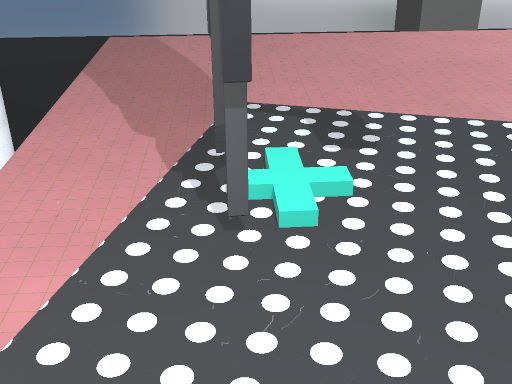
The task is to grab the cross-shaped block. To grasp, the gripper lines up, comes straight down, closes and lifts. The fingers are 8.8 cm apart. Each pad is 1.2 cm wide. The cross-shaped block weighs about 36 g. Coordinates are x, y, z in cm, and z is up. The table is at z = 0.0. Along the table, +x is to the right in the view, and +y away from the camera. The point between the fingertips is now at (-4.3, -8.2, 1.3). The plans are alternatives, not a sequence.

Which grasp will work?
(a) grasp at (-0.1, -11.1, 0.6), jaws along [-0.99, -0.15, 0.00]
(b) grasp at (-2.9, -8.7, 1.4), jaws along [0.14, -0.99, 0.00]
(a)

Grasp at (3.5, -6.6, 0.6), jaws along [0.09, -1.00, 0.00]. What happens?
It's held firmly, and lifts cleanly.

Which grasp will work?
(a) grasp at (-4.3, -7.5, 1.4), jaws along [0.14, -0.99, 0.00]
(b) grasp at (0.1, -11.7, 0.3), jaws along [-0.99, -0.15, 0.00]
(b)

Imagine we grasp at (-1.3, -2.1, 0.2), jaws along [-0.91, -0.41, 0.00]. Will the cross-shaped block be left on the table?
Yes

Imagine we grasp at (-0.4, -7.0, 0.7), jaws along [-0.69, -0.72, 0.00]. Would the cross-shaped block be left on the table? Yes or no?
No

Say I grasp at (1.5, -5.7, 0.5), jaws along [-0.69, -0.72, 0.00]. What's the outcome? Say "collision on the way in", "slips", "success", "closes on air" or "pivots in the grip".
collision on the way in

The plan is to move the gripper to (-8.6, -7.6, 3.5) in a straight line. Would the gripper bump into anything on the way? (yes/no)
no

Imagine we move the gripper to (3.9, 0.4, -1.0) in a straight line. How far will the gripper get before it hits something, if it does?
About 2.5 cm

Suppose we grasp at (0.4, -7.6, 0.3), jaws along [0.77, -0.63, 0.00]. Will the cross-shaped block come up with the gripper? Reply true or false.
true

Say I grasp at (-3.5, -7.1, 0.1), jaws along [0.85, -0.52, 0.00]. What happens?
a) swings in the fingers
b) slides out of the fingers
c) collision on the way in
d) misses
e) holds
c

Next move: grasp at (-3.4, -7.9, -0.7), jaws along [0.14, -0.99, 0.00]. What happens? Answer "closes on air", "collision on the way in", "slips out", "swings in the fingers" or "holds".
collision on the way in
